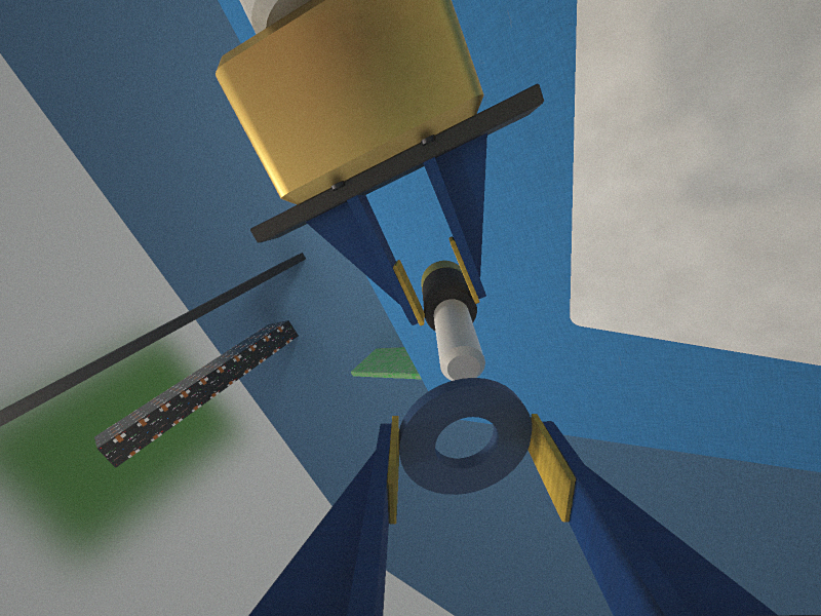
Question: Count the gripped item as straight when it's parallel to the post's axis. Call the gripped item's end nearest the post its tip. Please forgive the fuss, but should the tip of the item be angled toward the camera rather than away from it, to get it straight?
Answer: Yes

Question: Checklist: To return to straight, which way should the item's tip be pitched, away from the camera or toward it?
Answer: The tip should be pitched 3° toward the camera.

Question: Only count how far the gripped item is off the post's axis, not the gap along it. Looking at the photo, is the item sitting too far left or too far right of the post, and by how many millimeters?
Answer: Too far left, 4 mm

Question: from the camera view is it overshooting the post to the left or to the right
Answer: to the left

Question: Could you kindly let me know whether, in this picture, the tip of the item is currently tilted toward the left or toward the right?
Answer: The tip is tilted toward the left.

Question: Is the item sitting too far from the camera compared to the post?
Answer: Yes

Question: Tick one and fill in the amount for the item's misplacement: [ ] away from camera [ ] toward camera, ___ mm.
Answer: Away from camera, 15 mm
